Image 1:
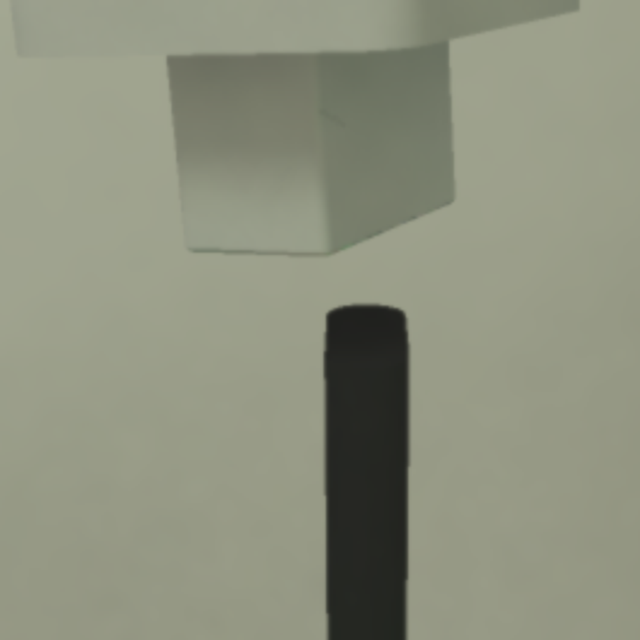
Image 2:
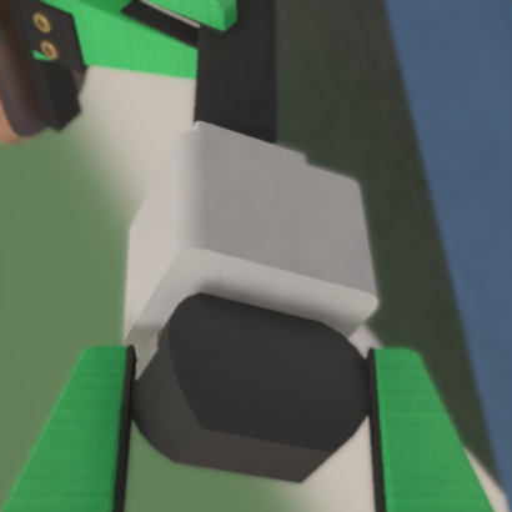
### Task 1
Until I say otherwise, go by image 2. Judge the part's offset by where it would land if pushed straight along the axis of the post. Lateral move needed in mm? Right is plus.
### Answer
-1.1 mm
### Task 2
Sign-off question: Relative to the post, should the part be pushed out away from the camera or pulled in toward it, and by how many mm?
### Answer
Out away from the camera, 2.8 mm
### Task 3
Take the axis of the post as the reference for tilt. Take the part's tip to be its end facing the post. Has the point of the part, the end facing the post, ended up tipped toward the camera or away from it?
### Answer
Away from it
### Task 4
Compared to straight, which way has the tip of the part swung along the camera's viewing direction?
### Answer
Away from the camera
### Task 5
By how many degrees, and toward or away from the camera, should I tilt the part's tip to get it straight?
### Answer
4 degrees, toward the camera.
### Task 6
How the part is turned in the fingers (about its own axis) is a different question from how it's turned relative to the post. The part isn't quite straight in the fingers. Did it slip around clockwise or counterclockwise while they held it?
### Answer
It slipped around clockwise, 24 degrees.
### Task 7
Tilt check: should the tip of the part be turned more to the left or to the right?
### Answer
right
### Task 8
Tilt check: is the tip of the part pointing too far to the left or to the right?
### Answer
left
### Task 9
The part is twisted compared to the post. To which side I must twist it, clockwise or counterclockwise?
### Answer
Counterclockwise
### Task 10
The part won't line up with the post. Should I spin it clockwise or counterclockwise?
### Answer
Spin it 26° counterclockwise.
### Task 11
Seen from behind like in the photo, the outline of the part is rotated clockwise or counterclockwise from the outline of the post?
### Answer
clockwise
